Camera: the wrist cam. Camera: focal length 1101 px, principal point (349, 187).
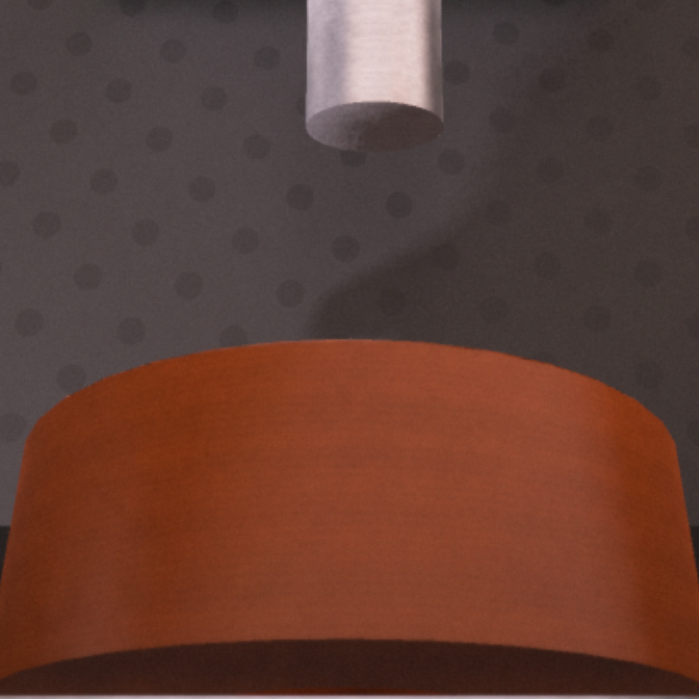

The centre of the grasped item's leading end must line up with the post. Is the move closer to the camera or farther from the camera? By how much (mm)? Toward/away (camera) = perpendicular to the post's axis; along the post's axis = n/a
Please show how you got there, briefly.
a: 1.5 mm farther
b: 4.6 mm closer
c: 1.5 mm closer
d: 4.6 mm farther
Leading end at (349, 477), post at (374, 128)
Gap along the axis ≈ 33.0 mm
Pushed straight on, it lands at (351, 122)
Its miss has a component of 5.6 px closer to the camera
Scale that way ≈ 3.84 px/mm
Offset = 5.6 / 3.84 = 1.5 mm
=> a
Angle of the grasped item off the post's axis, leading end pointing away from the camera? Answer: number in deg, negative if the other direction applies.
+15
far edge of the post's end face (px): (374, 152)
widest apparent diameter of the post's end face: 137 px
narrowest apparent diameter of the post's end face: 51 px
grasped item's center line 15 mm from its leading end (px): (349, 664)
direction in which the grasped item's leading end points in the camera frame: [0.00, -0.83, 0.56]
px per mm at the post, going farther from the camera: 3.8
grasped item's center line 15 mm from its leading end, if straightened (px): (349, 666)
